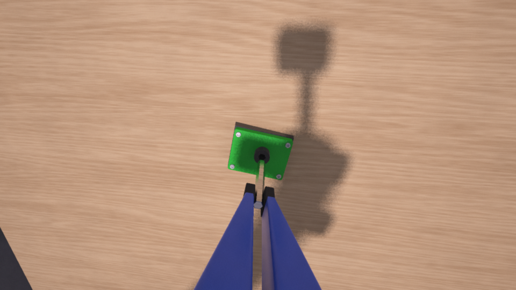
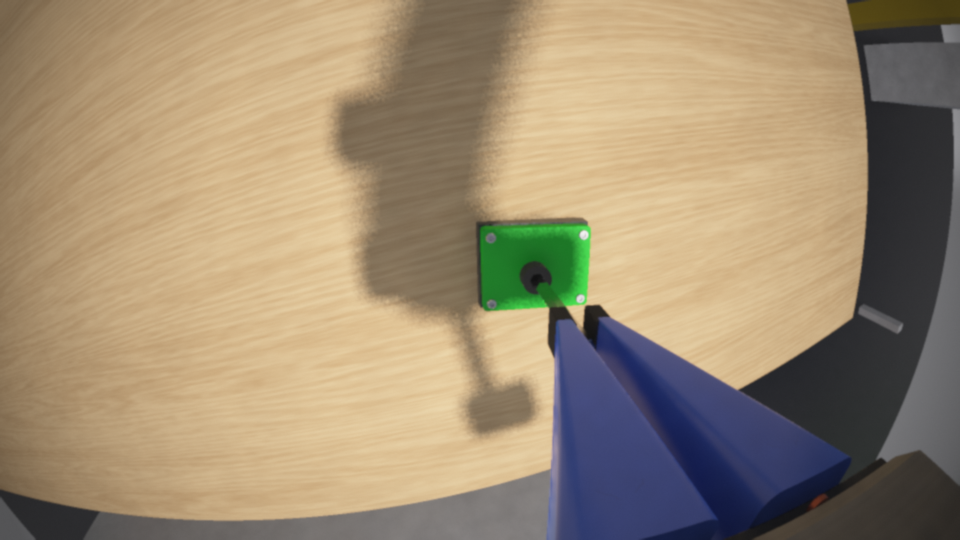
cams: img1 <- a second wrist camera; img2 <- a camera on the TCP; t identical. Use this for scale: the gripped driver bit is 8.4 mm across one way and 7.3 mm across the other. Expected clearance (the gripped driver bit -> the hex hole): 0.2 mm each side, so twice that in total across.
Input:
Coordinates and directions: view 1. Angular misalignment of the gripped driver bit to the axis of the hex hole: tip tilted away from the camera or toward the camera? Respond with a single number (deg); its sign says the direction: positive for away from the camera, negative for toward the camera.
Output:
-0.2
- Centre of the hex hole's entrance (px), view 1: [261, 157]
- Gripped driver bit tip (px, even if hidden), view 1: [261, 162]
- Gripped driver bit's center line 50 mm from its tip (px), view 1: [259, 188]
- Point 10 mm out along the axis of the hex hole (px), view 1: [261, 161]
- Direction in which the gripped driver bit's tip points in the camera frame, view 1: [0.05, -0.37, 0.93]
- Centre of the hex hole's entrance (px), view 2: [537, 280]
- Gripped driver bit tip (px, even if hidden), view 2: [543, 288]
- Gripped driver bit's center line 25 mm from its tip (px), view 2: [554, 304]
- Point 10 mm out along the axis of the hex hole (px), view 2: [541, 286]
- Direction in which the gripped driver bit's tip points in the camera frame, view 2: [-0.10, -0.29, 0.95]
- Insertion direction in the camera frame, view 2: [-0.09, -0.30, 0.95]
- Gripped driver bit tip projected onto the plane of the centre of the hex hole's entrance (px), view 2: [537, 280]
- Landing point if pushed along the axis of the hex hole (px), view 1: [261, 157]
